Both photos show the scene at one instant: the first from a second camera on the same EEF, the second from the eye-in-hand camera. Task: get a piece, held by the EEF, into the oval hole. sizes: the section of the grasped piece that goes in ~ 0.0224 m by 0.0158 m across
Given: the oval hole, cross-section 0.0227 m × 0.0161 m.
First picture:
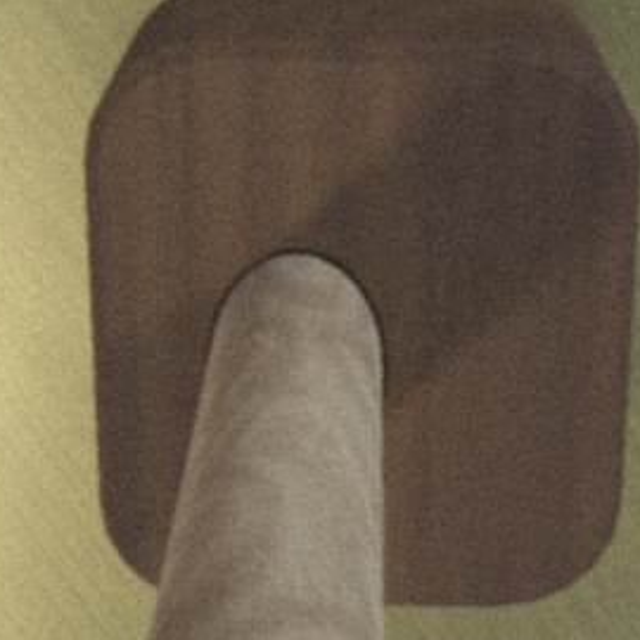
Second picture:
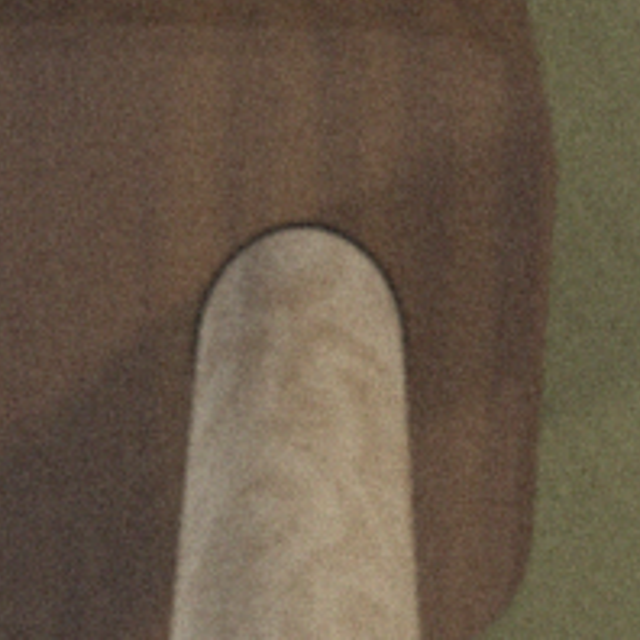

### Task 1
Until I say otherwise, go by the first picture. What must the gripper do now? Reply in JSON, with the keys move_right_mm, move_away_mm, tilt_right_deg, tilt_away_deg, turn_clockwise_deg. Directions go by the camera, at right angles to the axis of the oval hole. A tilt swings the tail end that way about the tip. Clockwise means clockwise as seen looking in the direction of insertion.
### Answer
{"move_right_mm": 0.0, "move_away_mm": 0.0, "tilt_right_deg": 0, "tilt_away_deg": 0, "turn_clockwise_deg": 0}
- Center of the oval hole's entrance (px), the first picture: (296, 364)
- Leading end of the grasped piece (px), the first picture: (296, 365)
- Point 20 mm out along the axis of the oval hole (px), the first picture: (286, 478)
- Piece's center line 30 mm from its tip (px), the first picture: (277, 548)
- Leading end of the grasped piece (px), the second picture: (300, 354)
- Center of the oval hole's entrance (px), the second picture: (300, 352)
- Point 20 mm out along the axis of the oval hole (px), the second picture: (296, 514)
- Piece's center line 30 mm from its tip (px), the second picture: (295, 614)
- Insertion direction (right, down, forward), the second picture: [0.01, -0.35, 0.94]
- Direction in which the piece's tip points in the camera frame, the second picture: [0.00, -0.35, 0.94]
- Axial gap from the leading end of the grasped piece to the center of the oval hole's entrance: 0.2 mm
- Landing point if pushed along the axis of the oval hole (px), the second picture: (300, 352)
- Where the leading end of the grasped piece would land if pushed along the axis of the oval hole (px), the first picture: (296, 364)
